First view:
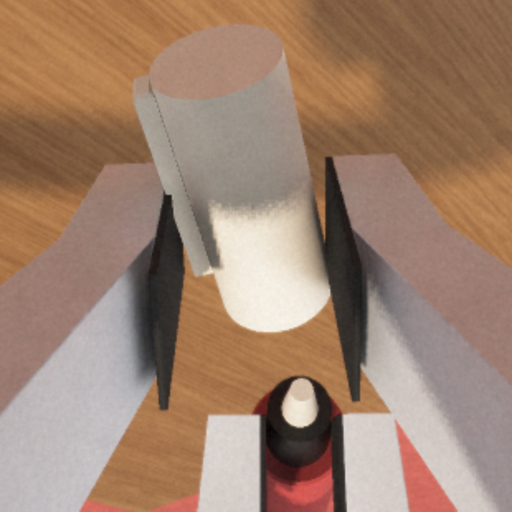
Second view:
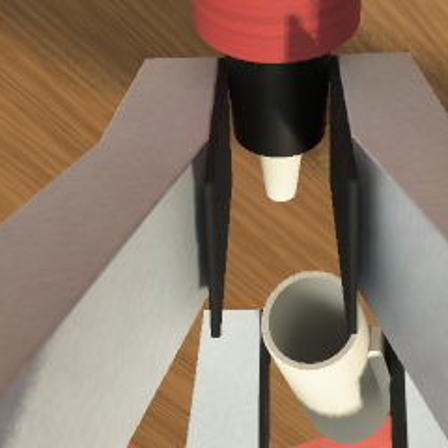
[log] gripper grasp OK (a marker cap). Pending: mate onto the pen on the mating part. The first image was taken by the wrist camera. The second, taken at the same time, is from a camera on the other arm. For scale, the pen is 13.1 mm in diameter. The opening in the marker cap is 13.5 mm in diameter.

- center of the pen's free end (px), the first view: (301, 390)
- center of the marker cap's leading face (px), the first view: (277, 288)
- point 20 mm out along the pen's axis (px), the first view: (305, 348)
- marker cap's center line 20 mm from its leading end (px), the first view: (249, 183)
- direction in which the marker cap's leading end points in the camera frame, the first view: [0.19, 0.80, 0.56]
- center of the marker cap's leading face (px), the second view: (311, 318)
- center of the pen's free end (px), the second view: (281, 191)
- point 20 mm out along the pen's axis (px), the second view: (283, 296)
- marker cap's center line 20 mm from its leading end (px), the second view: (331, 362)
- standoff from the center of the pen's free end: 30.9 mm
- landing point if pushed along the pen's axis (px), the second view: (311, 164)
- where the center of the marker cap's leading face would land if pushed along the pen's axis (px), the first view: (276, 360)

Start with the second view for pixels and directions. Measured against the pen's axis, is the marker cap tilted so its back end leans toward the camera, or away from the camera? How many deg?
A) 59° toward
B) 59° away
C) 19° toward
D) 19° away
D

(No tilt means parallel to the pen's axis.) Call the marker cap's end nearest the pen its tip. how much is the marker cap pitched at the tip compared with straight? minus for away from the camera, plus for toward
+19°

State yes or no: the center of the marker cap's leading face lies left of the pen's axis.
no

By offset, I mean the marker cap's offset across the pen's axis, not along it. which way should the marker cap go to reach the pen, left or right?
left

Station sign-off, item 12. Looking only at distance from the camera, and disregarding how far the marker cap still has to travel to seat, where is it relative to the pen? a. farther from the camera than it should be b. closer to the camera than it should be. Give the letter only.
a

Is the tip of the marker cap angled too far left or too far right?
Too far left

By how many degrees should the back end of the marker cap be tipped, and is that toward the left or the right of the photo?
10°, toward the left.
